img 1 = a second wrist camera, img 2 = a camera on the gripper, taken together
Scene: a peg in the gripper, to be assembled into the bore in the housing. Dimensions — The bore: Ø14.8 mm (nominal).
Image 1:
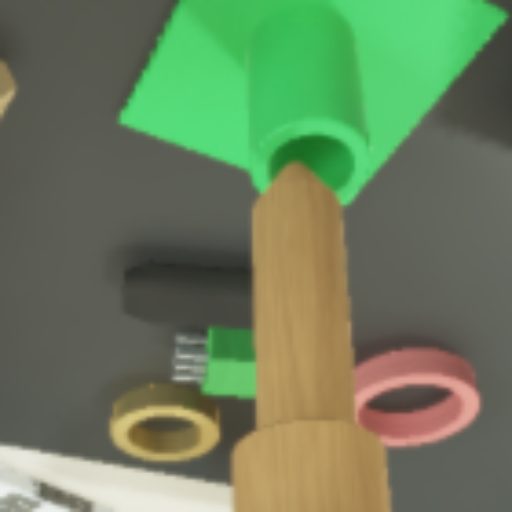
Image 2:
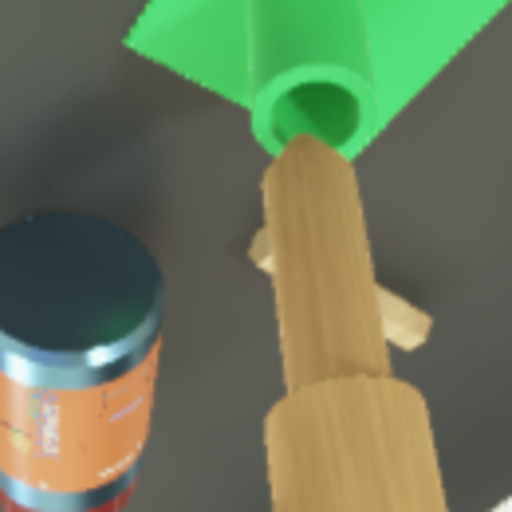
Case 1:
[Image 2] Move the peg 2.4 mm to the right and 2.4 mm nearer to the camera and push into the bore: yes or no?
No. Swing the peg's back end 3° to the left, pivoting on its tip. Then make that move, and slide it straight in.
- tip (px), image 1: (295, 171)
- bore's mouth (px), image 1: (310, 168)
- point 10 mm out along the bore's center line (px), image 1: (314, 213)
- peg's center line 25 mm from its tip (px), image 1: (300, 296)
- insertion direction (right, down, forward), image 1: [-0.02, -0.89, 0.46]
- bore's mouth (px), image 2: (315, 118)
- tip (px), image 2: (302, 142)
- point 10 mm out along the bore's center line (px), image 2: (319, 163)
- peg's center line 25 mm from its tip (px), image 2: (321, 262)
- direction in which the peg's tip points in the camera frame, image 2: [-0.10, -0.86, 0.51]
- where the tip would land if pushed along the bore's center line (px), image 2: (301, 132)
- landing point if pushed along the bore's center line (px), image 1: (294, 161)
